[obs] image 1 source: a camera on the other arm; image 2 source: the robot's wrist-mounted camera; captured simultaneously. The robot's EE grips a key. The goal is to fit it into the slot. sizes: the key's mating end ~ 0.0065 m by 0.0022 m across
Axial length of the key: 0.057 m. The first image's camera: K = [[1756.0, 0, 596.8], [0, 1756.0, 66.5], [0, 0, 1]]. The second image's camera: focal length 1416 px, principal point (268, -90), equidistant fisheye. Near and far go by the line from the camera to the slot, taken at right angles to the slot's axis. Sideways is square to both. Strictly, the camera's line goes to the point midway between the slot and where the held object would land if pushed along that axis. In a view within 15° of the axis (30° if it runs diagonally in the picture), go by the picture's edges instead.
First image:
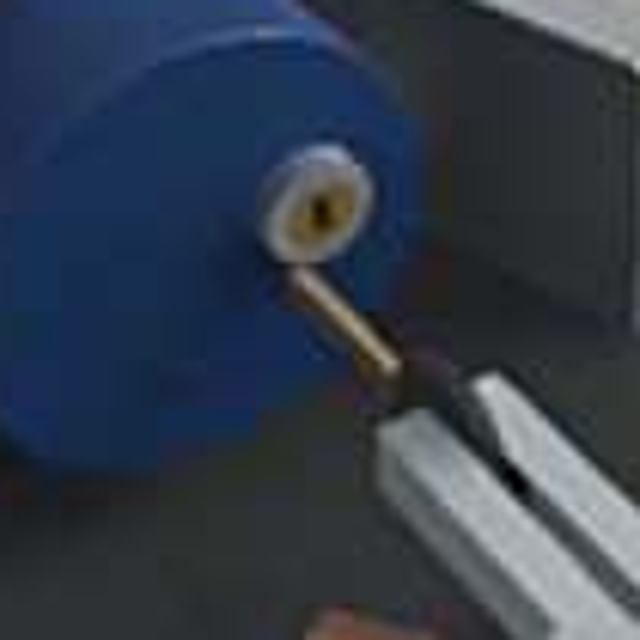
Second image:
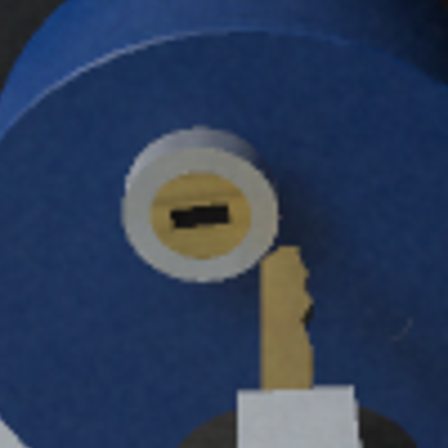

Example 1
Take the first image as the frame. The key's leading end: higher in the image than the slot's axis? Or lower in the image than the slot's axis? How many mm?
11 mm lower
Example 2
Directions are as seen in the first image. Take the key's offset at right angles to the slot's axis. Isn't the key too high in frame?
No
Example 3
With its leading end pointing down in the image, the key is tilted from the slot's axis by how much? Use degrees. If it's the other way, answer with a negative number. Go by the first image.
0
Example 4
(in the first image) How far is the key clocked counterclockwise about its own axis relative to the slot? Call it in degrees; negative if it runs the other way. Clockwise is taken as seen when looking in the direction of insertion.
-5
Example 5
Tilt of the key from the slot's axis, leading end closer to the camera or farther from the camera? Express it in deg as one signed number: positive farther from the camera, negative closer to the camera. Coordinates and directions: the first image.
0
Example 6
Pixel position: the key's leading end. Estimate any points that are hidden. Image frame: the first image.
(291, 278)
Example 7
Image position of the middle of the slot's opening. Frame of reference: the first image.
(321, 213)
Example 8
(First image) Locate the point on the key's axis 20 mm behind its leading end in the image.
(358, 346)
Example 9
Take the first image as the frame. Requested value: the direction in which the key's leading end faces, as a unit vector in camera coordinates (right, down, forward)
[-0.63, -0.46, 0.63]
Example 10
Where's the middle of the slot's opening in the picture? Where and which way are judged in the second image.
(200, 216)
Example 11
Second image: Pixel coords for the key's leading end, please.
(289, 253)
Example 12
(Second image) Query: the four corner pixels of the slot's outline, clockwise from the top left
(169, 209), (227, 202), (231, 223), (173, 229)
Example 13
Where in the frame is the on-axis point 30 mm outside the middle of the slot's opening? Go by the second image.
(188, 360)
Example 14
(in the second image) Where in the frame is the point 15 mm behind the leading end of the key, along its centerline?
(291, 322)
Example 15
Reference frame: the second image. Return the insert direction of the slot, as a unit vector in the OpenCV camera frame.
[0.00, -0.31, 0.95]
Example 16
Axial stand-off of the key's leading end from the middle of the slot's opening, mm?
0 mm
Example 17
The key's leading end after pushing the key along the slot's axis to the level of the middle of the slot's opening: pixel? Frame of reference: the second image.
(289, 253)
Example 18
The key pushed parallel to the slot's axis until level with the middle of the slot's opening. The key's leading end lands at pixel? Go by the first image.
(291, 277)
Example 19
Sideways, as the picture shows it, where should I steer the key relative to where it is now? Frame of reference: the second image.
Further left
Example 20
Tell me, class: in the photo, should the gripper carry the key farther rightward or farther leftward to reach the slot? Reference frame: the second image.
It should carry it farther leftward.
